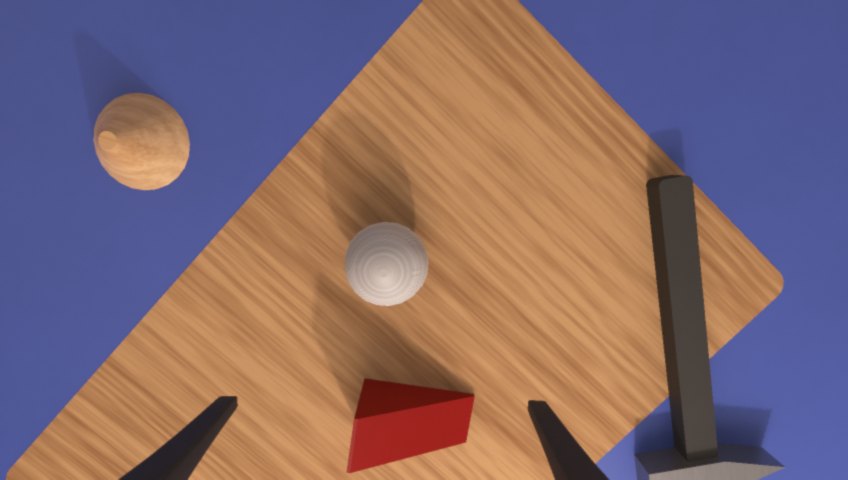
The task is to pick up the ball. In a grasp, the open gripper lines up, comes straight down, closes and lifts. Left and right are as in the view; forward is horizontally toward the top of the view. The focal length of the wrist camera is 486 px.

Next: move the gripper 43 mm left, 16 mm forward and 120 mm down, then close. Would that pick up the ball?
No
